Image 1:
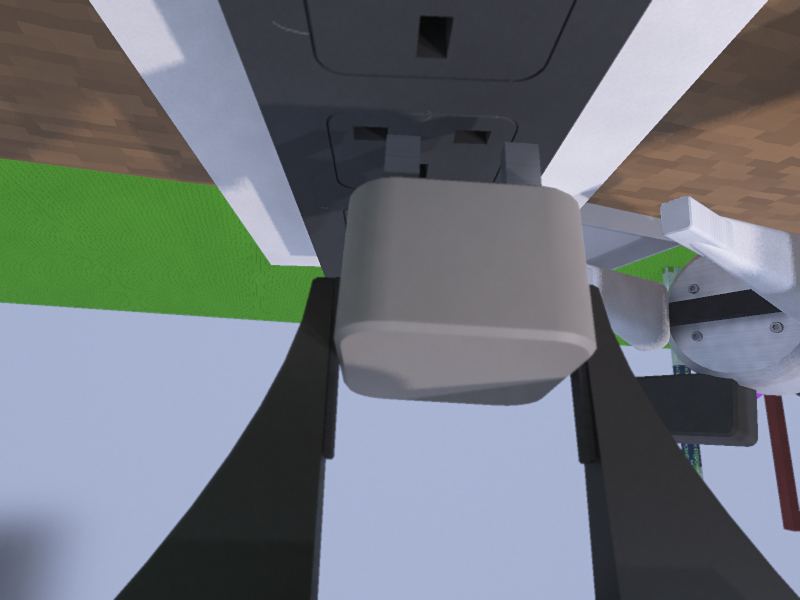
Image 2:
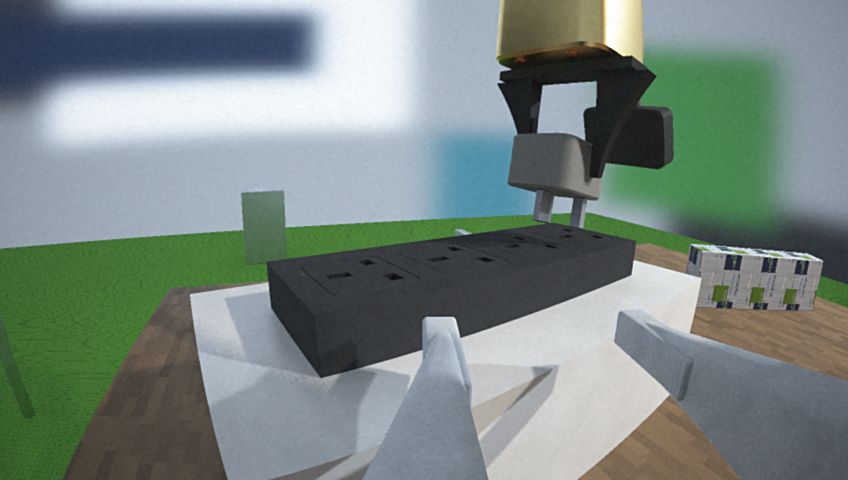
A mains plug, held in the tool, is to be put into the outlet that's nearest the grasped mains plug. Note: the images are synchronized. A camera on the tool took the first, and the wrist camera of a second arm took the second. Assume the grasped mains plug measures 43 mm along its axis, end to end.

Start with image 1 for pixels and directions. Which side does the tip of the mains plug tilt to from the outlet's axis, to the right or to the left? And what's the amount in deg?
right, 1°

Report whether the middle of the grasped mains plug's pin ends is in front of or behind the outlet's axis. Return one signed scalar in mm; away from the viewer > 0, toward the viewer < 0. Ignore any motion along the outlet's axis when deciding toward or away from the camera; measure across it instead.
-12

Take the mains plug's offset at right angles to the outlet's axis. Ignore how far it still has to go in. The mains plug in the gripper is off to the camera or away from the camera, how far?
To the camera, 12 mm.

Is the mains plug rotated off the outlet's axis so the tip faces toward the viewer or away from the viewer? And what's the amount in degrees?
away, 11°

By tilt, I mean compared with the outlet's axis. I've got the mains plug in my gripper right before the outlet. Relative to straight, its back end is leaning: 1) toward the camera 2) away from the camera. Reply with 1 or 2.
1
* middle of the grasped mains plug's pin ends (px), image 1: (454, 176)
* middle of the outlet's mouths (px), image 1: (418, 157)
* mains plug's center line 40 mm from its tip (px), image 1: (453, 361)
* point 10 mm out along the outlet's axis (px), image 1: (417, 197)
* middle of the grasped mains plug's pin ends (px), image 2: (548, 223)
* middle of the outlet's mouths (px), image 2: (522, 244)
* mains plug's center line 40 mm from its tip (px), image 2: (559, 147)
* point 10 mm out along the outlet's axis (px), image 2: (523, 225)
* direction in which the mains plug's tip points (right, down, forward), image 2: [-0.15, 0.98, 0.08]
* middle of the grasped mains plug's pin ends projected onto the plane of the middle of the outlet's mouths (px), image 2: (547, 244)
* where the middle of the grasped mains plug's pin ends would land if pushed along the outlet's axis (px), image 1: (454, 129)
